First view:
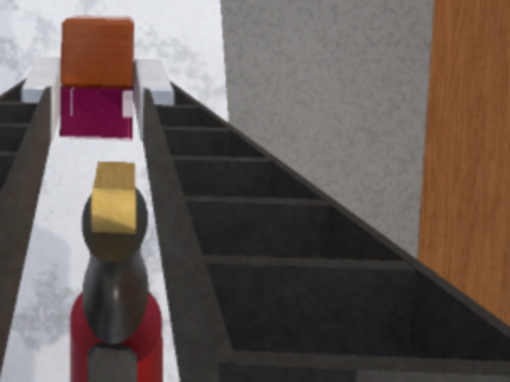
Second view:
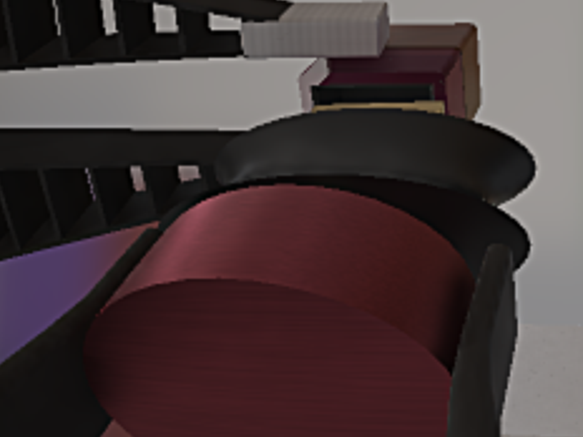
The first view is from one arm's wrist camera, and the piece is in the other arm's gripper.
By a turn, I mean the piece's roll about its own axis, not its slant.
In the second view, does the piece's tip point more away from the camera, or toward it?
Away
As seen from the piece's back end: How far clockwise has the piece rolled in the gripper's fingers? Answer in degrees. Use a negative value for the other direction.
0
